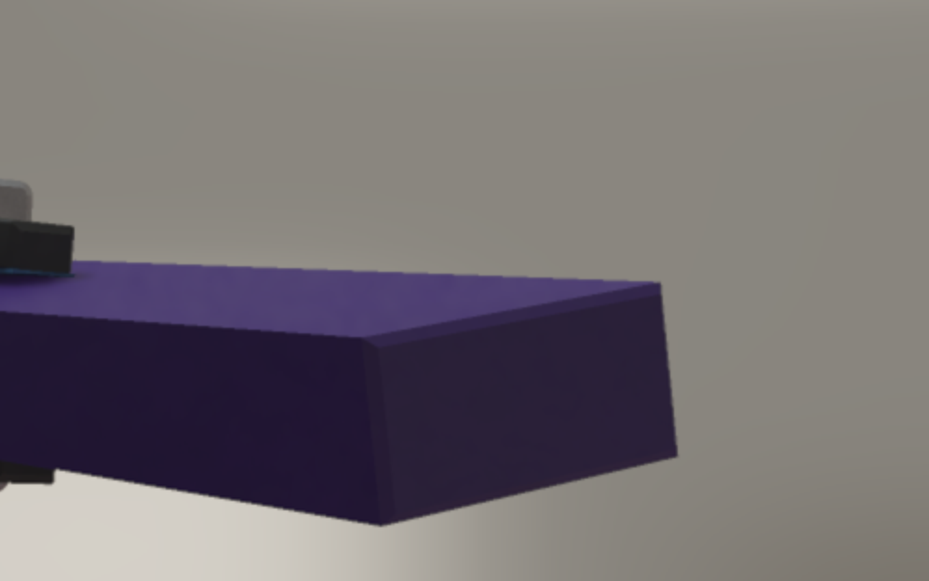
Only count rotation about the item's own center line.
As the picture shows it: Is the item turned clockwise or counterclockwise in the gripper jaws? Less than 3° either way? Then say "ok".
counterclockwise
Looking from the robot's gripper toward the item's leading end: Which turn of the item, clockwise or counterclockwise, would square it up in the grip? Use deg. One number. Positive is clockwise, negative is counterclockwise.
-12.1
